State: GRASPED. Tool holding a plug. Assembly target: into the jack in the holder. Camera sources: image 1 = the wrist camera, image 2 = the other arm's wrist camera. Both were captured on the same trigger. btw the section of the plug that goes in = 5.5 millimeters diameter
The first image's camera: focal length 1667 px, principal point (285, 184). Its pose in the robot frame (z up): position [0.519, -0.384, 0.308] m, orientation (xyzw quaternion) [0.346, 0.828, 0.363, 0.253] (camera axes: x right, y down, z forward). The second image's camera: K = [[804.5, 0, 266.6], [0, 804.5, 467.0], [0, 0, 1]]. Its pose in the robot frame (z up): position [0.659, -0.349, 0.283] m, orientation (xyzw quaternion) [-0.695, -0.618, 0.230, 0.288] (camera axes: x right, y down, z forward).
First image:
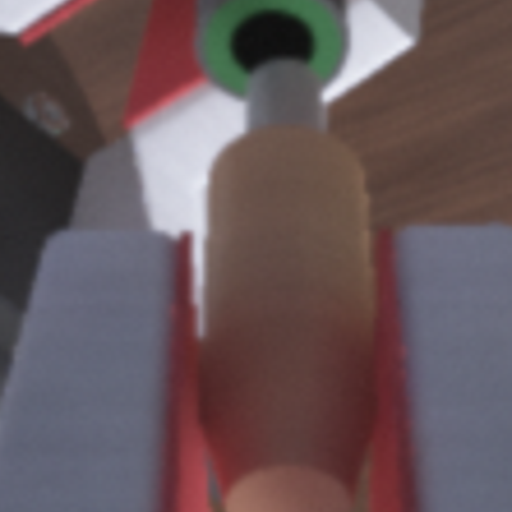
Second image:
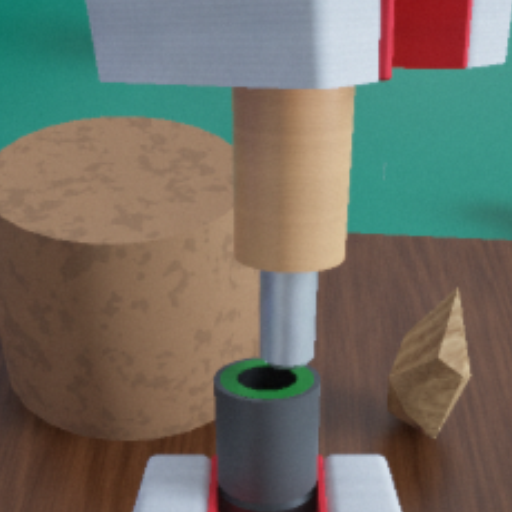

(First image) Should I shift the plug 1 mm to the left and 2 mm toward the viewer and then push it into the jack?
Yes. It's already straight, so go ahead.
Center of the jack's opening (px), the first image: (272, 45)
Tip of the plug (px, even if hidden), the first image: (284, 83)
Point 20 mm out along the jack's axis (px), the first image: (273, 231)
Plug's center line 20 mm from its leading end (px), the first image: (286, 280)
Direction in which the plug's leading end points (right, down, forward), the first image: [-0.01, -0.65, 0.76]
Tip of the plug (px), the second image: (286, 361)
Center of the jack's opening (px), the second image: (267, 378)
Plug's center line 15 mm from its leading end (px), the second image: (290, 211)
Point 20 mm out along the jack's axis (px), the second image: (267, 177)
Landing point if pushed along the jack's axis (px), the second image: (286, 380)
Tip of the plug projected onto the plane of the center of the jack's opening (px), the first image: (284, 66)
